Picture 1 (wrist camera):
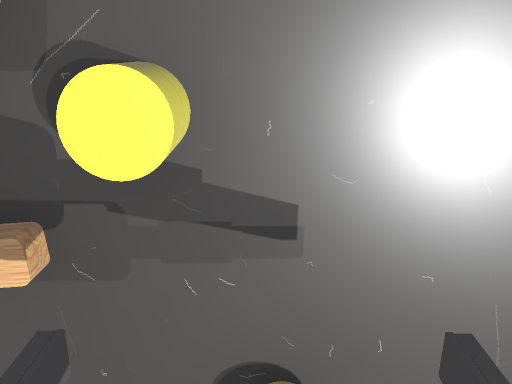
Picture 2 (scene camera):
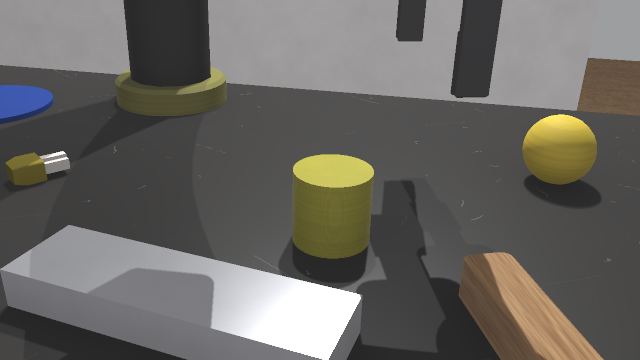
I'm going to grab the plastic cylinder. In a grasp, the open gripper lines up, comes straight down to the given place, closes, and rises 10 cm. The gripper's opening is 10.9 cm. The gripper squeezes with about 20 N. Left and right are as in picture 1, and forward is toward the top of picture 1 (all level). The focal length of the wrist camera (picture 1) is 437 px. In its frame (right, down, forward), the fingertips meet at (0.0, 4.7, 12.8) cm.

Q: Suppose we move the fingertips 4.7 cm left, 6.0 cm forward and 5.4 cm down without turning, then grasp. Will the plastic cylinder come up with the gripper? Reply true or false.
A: true

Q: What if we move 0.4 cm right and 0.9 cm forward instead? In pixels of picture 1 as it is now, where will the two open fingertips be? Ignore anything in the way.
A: (77, 324) and (458, 327)

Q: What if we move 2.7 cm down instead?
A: (99, 300) and (410, 303)

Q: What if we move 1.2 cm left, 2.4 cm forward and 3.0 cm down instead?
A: (61, 233) and (380, 235)

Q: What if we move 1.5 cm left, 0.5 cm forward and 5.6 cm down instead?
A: (86, 252) and (352, 254)
